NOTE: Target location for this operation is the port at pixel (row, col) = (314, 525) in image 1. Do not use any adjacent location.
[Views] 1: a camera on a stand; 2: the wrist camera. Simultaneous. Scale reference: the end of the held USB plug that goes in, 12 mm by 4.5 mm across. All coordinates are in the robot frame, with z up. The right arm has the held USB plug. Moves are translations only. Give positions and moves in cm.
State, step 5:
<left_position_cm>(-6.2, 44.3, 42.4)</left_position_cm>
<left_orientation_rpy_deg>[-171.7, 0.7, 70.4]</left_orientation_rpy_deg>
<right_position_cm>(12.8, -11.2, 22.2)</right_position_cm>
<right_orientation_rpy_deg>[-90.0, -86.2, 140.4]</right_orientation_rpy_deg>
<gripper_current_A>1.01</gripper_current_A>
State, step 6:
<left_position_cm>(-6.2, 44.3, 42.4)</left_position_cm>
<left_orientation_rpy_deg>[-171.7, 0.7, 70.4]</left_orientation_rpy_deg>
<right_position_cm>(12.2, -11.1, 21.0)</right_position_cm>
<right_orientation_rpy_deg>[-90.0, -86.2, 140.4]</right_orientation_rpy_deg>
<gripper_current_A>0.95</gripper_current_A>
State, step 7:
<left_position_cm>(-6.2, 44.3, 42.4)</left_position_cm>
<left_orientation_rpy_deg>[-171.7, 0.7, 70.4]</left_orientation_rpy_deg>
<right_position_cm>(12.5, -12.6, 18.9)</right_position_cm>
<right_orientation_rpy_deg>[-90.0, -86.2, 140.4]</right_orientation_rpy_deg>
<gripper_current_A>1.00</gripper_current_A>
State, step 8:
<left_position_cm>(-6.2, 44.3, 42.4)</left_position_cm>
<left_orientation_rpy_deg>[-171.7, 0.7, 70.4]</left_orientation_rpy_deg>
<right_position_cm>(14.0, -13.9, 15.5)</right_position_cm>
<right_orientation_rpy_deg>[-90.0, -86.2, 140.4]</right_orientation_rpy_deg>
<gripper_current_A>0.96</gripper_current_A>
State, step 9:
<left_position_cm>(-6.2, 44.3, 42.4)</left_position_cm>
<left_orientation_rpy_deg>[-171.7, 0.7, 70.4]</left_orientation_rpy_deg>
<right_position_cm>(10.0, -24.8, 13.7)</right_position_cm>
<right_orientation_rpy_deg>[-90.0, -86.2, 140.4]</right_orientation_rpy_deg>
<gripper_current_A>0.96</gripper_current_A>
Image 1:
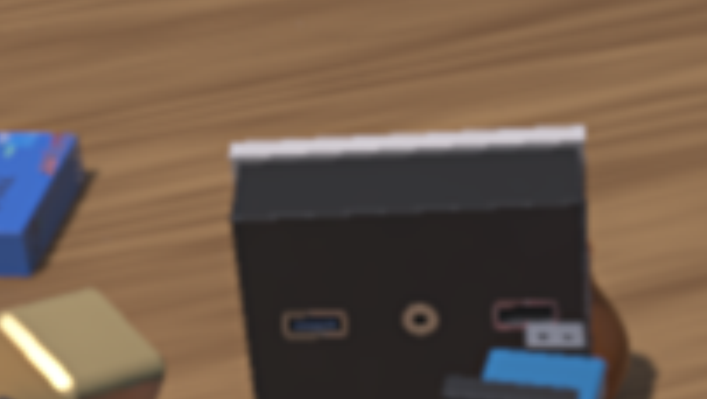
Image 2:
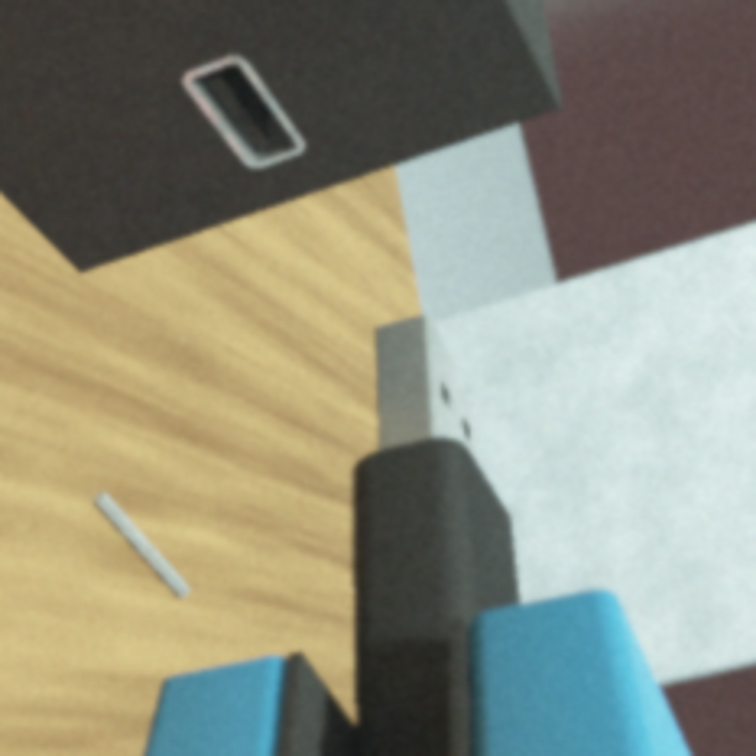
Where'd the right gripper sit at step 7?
(12.5, -12.6, 18.9)
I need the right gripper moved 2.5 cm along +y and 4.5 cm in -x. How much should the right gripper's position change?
(-4.5, 2.5, 0.0)
